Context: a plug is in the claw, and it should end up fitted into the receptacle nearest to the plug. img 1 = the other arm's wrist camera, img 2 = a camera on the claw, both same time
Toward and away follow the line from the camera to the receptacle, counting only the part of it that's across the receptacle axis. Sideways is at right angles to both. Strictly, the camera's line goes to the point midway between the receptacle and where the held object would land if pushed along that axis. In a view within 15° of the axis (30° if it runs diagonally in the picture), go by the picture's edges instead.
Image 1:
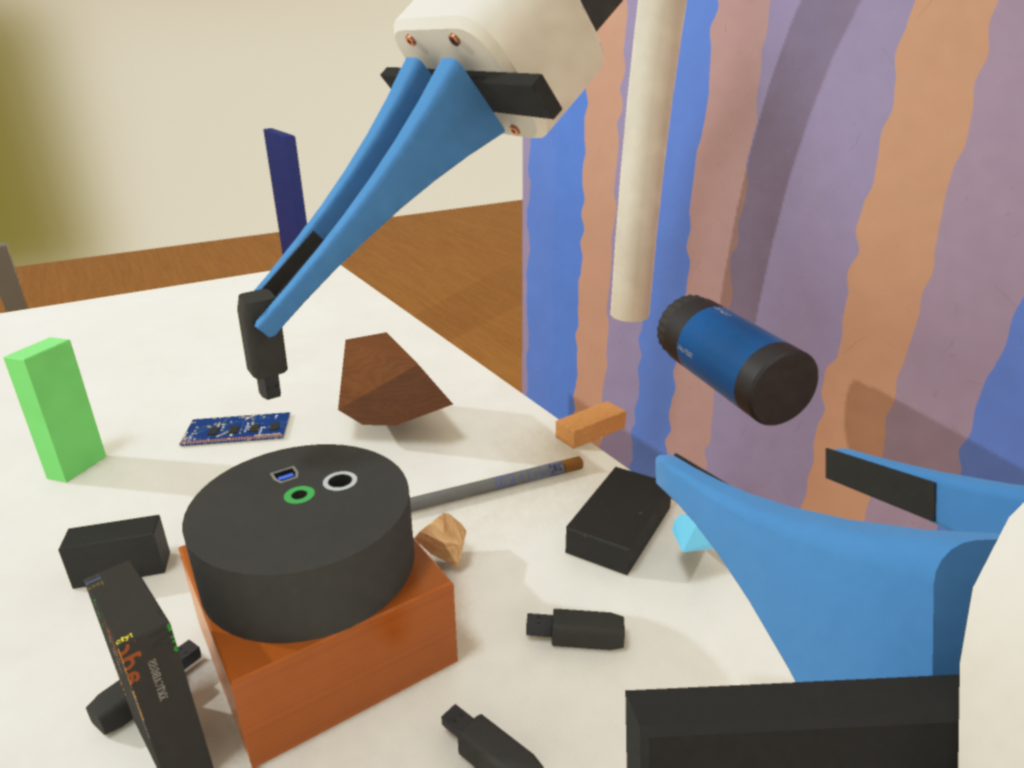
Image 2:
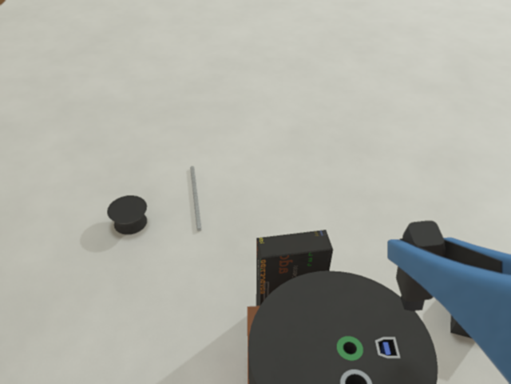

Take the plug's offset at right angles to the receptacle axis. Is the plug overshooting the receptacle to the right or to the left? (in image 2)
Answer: right
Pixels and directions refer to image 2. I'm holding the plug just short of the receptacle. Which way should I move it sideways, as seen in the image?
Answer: Left.
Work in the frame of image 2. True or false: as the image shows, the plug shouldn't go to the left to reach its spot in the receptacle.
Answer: False
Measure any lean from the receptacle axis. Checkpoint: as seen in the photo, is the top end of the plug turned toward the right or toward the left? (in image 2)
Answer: left
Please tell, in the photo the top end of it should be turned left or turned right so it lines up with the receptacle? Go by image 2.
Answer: right
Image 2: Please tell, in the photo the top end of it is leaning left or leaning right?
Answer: left
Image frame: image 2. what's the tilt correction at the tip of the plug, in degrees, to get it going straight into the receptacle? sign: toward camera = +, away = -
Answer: +3°
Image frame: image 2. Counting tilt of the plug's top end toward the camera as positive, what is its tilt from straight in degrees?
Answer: 3°
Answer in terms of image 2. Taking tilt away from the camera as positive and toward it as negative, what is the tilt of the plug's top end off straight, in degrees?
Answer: -3°
